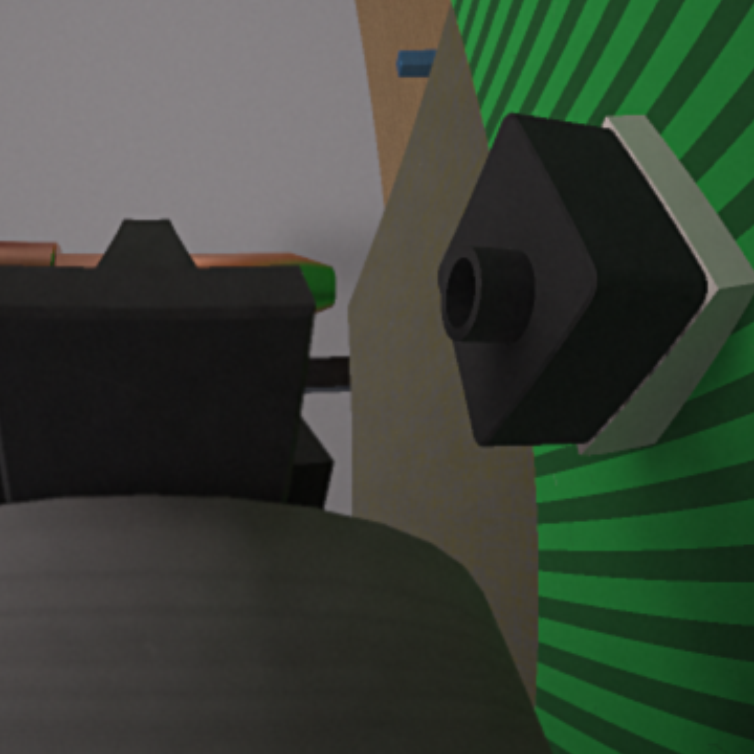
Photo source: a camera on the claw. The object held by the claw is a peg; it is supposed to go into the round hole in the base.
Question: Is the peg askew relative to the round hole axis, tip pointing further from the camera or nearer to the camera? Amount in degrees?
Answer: further, 1.8°

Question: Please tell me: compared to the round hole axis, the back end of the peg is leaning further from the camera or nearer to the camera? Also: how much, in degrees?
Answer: nearer, 1.8°

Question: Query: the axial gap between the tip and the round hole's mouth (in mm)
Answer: 29.2 mm

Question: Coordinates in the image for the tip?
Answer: (330, 286)

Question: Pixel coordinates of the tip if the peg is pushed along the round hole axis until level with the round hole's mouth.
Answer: (462, 297)

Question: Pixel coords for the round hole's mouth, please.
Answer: (460, 293)

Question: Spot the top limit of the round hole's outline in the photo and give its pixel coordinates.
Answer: (463, 257)

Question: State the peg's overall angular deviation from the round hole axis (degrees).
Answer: 7.8°
